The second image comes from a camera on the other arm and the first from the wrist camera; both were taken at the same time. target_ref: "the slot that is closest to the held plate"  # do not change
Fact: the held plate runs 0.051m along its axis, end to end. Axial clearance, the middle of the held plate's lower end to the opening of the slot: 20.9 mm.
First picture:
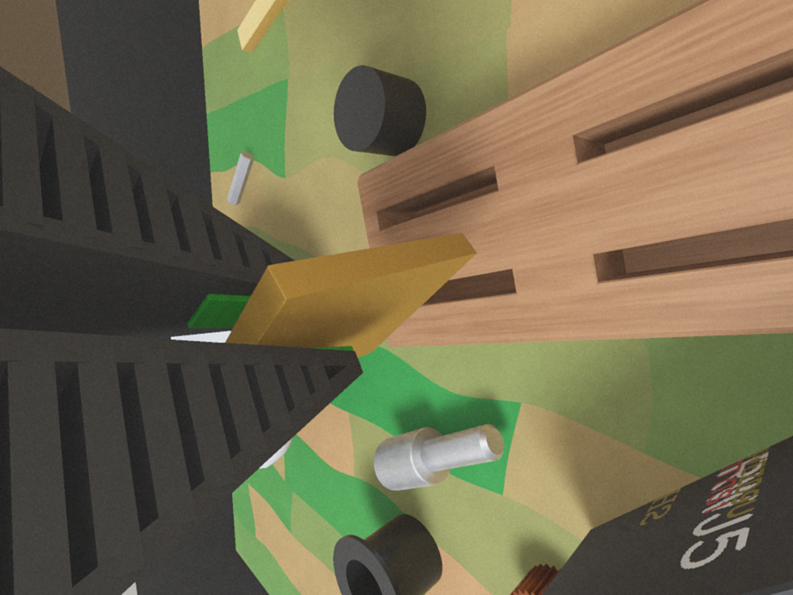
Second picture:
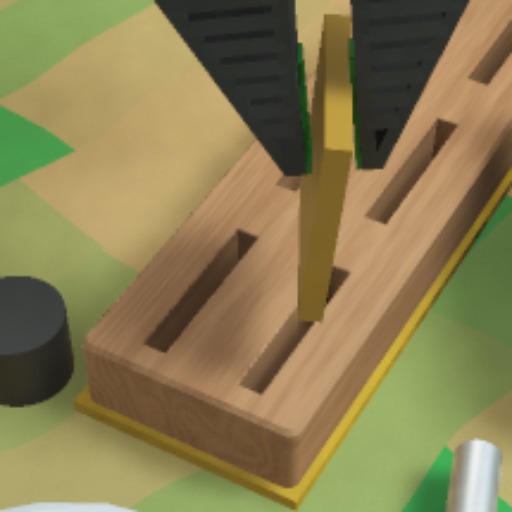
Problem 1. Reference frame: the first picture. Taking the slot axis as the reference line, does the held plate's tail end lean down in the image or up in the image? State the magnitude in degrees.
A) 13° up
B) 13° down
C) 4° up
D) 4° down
D
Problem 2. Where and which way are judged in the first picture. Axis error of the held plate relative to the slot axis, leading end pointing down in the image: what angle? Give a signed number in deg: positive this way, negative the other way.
-4
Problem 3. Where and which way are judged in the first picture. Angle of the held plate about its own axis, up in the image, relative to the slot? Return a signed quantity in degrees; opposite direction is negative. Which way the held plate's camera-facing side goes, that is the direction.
27
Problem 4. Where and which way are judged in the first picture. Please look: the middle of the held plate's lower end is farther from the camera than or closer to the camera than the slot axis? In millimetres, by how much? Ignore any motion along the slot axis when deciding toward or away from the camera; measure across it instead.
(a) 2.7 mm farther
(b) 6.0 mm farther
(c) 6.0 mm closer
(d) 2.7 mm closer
c
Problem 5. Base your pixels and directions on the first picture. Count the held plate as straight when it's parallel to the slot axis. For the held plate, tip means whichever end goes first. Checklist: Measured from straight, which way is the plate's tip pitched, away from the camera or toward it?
The tip is pitched 2° away from the camera.
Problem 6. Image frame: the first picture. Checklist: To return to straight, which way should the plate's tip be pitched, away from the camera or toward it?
The tip should be pitched 2° toward the camera.
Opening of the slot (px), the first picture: (444,291)
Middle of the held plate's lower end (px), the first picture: (411,299)
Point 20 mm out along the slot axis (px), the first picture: (398,301)
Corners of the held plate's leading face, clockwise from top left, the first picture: (462,232), (477,252), (372,351), (362,335)
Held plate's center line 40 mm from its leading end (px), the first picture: (281,342)
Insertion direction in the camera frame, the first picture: [0.71, -0.14, 0.69]
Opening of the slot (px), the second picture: (296,326)
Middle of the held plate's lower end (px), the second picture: (310,251)
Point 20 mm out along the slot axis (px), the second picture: (298,269)
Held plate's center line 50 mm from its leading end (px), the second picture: (337,80)
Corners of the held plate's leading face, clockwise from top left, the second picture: (299,186), (322,188), (322,322), (297,320)
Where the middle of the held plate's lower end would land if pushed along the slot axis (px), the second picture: (307,311)
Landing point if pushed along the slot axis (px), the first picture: (459,289)
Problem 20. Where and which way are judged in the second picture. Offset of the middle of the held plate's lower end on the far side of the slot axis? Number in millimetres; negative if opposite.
5.4
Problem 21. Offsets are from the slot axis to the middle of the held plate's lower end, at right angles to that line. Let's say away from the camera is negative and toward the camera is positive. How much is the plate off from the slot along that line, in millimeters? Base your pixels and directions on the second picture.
-5.4 mm
